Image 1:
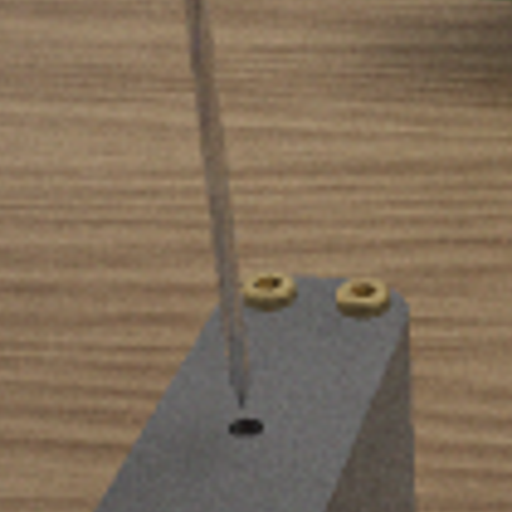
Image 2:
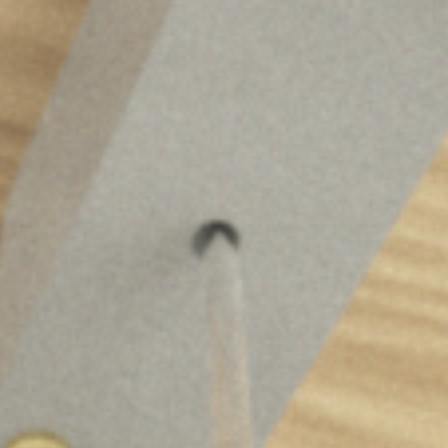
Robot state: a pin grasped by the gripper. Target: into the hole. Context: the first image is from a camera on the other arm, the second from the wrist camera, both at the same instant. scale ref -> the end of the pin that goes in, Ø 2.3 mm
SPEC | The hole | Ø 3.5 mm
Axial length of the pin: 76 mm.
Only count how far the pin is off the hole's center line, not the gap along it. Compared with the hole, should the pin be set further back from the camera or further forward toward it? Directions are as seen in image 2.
Further back
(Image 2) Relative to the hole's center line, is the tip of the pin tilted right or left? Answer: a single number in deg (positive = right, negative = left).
2
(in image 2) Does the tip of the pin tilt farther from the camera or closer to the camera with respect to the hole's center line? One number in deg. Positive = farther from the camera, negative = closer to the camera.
-1
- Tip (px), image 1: (243, 409)
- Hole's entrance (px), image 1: (246, 427)
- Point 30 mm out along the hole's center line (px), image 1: (223, 149)
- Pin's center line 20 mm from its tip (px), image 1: (222, 230)
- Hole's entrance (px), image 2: (216, 242)
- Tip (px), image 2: (218, 234)
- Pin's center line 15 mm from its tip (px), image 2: (226, 351)
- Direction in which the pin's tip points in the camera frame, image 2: [0.02, -0.60, 0.80]
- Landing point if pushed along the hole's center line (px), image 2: (217, 225)
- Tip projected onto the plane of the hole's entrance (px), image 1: (244, 420)
